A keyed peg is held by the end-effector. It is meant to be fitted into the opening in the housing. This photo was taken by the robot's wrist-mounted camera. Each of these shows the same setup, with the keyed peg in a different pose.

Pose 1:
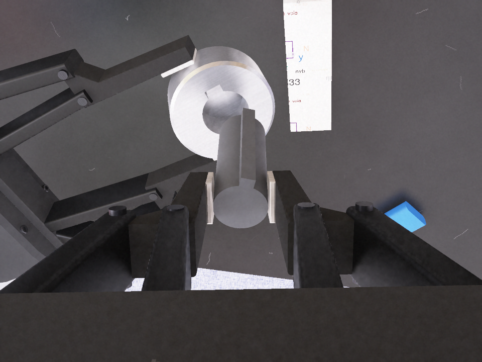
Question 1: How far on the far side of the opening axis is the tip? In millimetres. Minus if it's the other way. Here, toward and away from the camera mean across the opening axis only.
0

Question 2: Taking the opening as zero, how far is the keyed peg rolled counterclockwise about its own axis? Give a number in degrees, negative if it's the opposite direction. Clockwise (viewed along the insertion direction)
-38

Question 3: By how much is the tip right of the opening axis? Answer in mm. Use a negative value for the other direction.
4

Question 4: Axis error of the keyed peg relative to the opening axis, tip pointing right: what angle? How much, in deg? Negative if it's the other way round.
12

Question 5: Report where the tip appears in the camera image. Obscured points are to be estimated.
(242, 134)

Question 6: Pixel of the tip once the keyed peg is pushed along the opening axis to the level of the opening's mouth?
(233, 110)

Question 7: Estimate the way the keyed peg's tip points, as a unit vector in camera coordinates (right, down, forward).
[0.02, -0.61, 0.80]

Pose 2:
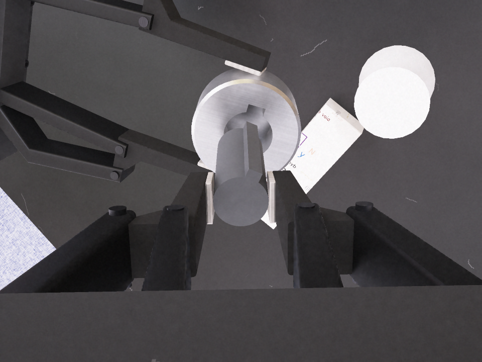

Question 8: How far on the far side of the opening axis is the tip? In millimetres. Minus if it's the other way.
2

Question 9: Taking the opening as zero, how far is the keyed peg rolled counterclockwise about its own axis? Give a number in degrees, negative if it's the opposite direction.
-7

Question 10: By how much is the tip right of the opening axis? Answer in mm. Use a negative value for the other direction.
-3

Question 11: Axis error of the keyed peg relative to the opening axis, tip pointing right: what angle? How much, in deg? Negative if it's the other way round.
-2

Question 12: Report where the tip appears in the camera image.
(239, 149)

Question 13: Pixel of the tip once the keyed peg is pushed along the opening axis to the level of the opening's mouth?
(240, 139)

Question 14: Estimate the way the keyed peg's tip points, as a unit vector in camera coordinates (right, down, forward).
[-0.01, -0.44, 0.90]

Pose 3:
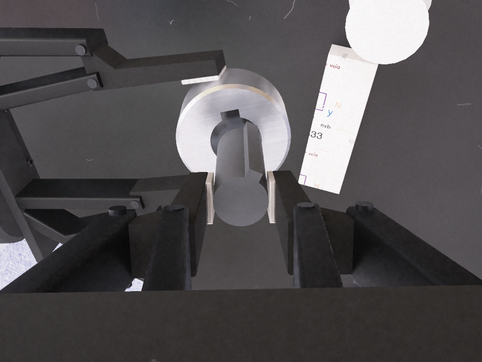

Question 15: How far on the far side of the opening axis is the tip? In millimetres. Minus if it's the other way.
4

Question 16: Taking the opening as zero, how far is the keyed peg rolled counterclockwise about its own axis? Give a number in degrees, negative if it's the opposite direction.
-35

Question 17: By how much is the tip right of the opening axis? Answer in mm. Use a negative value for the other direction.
2

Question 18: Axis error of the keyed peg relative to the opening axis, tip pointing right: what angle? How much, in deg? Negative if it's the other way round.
0

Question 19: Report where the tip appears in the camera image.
(239, 149)

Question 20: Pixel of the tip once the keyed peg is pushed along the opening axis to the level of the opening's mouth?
(239, 148)

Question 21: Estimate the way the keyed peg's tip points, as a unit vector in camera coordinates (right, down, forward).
[-0.01, -0.44, 0.90]

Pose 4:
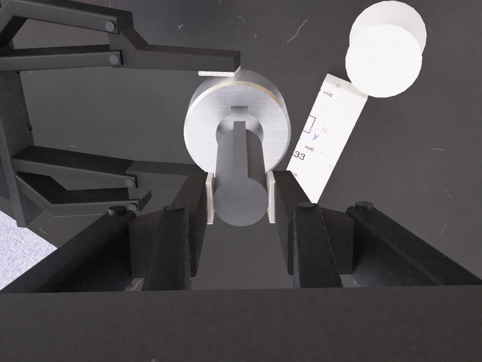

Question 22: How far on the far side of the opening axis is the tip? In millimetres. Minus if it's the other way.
0

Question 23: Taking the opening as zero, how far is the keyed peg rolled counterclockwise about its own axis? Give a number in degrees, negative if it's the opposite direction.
0

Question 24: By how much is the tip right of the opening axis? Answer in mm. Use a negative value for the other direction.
0

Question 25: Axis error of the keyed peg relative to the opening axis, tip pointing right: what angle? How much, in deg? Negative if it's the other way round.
0

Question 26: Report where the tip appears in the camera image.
(239, 149)

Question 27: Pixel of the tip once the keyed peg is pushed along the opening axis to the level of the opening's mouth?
(239, 135)

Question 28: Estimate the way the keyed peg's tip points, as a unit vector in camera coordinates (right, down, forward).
[-0.01, -0.44, 0.90]
